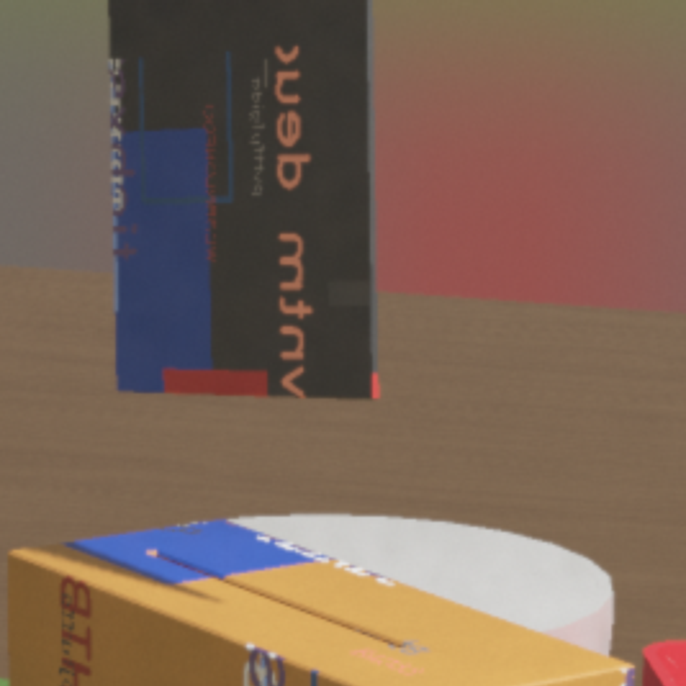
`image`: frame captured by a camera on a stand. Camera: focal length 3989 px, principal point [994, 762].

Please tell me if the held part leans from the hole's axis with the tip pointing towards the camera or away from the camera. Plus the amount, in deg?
10.7° towards
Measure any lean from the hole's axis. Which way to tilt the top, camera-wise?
Toward the camera.
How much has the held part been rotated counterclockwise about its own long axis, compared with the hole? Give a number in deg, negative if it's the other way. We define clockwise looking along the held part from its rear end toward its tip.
1.0
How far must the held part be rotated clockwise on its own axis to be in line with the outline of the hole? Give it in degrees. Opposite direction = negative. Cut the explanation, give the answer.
1.0
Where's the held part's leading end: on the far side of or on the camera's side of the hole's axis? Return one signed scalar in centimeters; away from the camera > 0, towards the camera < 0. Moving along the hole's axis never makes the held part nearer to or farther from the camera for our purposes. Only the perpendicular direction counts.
0.5
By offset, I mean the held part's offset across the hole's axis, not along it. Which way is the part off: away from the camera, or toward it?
away
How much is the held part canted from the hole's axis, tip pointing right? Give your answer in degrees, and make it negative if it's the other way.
1.3
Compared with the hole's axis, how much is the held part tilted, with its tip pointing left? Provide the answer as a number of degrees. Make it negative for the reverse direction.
-1.3
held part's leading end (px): [242, 395]
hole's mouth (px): [273, 597]
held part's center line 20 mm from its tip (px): [239, 234]
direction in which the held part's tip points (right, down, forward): [0.00, 0.99, 0.11]
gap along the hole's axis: 2.5 cm
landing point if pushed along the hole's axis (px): [241, 587]
